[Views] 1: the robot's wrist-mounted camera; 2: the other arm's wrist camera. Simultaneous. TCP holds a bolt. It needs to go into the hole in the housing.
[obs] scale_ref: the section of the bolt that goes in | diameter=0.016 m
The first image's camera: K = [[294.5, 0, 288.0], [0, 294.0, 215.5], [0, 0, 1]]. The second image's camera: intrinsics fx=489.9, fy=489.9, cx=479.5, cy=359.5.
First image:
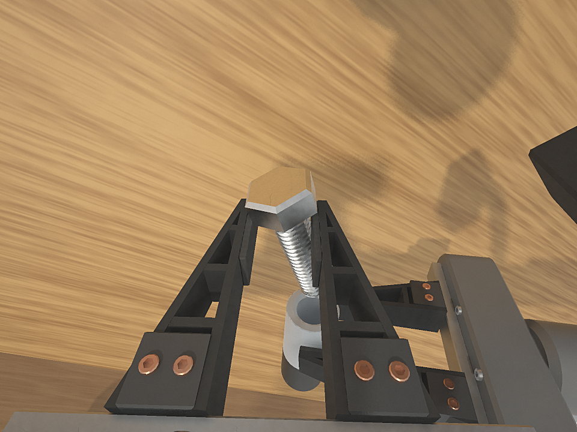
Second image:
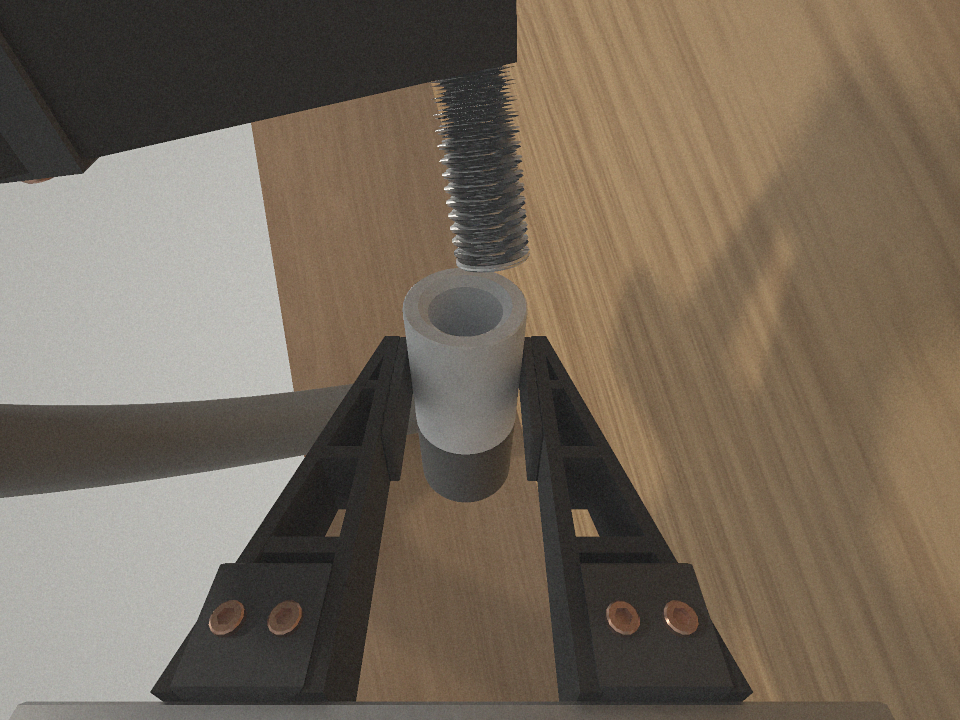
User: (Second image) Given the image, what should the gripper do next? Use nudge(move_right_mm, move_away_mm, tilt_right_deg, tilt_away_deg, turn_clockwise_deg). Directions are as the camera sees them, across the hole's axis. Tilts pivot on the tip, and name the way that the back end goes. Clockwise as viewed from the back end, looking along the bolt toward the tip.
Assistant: nudge(-5.7, -1.0, 8, -18, 0)
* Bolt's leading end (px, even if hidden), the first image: (314, 285)
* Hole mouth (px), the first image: (313, 307)
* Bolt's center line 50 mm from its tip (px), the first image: (288, 216)
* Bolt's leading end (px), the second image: (492, 260)
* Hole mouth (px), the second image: (465, 303)
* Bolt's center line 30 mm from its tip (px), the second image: (474, 99)
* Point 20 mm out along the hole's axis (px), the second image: (464, 224)
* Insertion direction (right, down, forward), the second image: [-0.02, 0.69, 0.73]
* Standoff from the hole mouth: 11.1 mm
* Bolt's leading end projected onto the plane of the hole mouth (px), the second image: (490, 301)
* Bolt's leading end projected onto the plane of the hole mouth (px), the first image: (312, 298)
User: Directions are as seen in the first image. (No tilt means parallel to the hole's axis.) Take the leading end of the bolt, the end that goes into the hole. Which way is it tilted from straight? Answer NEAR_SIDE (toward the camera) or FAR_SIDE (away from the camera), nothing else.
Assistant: FAR_SIDE
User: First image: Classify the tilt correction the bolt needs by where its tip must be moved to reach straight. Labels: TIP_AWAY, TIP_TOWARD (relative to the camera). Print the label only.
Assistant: TIP_TOWARD
